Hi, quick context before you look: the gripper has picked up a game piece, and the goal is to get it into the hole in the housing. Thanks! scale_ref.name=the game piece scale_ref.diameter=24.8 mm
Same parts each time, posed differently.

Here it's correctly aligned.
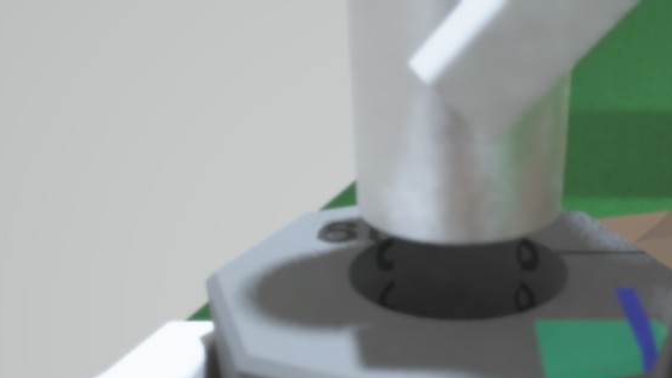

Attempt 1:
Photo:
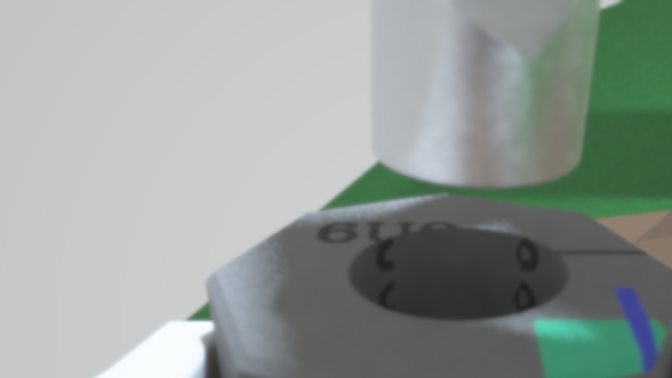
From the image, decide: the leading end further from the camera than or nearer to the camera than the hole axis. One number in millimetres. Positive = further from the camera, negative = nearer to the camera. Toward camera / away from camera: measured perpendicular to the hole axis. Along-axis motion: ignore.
0

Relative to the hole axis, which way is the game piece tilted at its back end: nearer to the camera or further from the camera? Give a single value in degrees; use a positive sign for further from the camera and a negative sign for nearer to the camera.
-2
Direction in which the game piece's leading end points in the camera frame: [-0.04, 0.86, 0.51]

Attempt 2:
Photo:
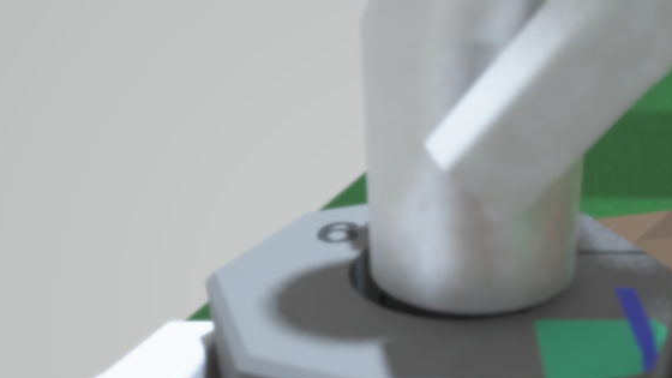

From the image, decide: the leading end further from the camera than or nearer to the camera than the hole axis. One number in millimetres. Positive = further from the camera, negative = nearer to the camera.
-3

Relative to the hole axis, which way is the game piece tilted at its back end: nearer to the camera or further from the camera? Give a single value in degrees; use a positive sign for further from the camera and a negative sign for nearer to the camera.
0
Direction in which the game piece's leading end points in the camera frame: [0.00, 0.88, 0.48]

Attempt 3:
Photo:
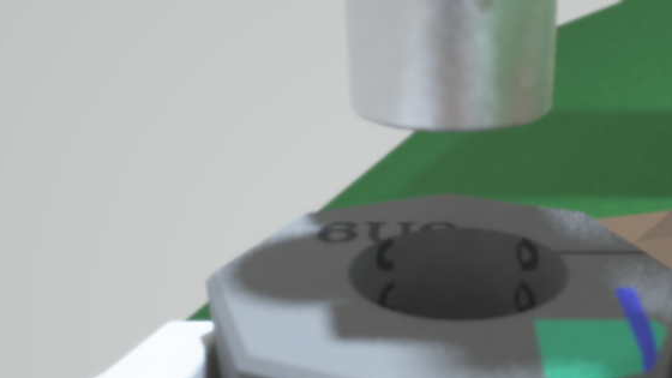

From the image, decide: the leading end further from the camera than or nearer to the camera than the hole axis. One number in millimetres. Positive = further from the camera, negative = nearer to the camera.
7

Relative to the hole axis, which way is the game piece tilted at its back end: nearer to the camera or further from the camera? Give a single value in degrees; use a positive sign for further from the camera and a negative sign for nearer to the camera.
0
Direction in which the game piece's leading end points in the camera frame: [0.00, 0.88, 0.48]
